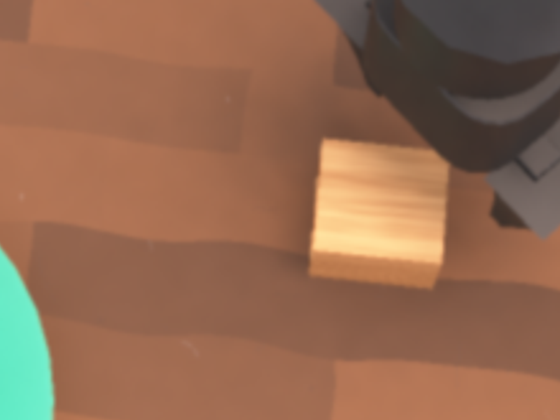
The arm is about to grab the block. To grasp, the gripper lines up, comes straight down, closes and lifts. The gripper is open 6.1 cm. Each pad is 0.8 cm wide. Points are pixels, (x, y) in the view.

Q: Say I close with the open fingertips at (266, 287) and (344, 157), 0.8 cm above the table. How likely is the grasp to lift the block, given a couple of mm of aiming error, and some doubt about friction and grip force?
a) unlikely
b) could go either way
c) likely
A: a
